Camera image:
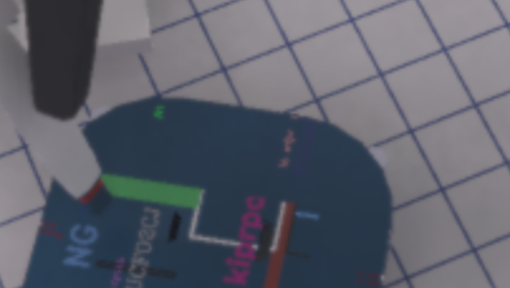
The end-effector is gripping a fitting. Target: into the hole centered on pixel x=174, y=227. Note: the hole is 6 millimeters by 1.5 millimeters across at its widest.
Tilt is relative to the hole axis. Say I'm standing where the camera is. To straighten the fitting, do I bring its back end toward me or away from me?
Toward

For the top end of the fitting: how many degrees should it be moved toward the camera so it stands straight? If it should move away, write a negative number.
+4°

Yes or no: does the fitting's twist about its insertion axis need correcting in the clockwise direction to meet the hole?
No

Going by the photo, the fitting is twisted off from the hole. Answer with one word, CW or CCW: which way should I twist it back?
CCW

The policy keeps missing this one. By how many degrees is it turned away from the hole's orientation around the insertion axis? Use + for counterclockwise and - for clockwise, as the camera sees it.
-29°

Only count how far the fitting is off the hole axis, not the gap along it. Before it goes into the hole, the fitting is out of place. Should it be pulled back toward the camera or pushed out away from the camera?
Pulled back

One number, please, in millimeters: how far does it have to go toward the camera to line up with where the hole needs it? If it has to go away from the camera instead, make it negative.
+4.8 mm

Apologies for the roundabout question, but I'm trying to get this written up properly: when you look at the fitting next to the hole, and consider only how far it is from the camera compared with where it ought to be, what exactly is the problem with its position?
It's too far from the camera

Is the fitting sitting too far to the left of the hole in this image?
Yes

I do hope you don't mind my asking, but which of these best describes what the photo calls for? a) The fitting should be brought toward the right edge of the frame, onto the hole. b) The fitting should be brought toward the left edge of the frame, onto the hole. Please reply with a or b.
a

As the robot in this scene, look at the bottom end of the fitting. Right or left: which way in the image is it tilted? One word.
right

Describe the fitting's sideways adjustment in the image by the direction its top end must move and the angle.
Right, 8°
